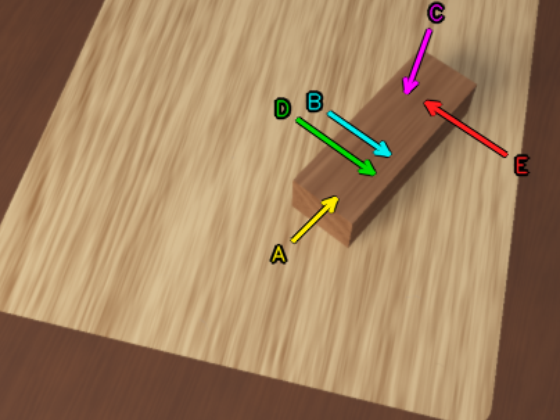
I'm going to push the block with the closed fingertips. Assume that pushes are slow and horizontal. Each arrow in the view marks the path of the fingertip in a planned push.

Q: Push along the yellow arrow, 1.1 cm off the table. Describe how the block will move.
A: It slides along with almost no turn.
